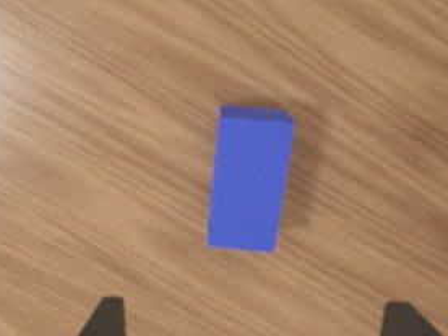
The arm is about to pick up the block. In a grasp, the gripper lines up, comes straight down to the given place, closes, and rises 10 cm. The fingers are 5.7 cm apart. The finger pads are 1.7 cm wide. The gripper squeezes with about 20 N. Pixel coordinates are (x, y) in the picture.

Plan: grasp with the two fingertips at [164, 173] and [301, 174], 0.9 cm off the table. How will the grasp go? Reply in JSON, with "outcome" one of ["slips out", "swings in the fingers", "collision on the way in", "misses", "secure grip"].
{"outcome": "secure grip"}
